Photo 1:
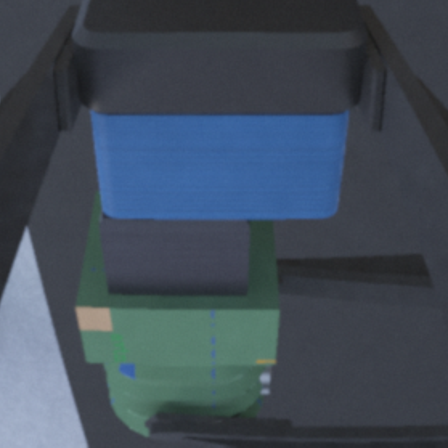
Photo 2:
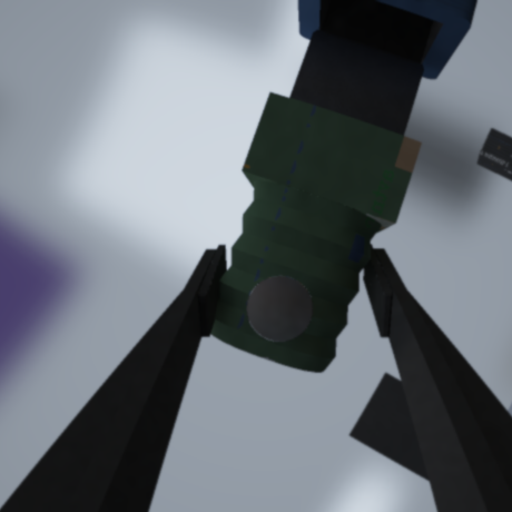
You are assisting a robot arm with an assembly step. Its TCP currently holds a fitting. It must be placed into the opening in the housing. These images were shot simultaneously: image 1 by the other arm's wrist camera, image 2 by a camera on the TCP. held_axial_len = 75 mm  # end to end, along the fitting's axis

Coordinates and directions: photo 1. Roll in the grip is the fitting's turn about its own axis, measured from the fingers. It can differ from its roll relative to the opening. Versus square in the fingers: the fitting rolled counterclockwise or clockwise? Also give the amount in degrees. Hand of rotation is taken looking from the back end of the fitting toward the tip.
counterclockwise, 1 degree
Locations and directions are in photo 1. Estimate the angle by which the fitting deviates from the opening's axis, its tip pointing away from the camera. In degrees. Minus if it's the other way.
0
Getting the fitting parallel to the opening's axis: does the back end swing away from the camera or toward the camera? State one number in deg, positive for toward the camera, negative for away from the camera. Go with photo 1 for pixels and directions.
0
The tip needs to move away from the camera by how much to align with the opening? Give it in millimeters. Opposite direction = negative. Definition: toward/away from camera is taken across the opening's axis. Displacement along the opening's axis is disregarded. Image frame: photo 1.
-0.5
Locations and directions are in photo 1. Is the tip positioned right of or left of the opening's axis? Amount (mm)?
left, 8.2 mm
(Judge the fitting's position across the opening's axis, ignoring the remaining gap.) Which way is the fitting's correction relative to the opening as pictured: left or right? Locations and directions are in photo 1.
Right
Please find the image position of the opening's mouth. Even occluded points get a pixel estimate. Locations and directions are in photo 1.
(219, 144)
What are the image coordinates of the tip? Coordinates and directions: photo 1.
(176, 172)
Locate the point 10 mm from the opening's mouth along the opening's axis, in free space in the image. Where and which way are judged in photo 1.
(219, 184)
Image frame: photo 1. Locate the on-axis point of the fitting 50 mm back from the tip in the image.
(184, 333)
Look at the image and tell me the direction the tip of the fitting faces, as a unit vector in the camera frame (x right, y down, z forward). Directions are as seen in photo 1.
[0.00, -0.86, -0.52]
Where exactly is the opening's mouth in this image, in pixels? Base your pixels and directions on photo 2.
(375, 28)
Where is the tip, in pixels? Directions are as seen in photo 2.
(364, 65)
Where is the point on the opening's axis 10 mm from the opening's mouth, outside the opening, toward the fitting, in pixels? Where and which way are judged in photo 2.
(363, 63)
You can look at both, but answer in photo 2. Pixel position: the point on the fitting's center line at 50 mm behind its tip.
(302, 249)
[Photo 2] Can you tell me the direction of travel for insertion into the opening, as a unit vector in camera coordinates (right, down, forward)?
[0.32, -0.95, -0.05]
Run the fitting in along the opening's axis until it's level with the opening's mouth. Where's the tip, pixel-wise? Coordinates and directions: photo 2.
(372, 42)
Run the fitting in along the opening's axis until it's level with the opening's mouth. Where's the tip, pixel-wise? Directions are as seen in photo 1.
(175, 143)
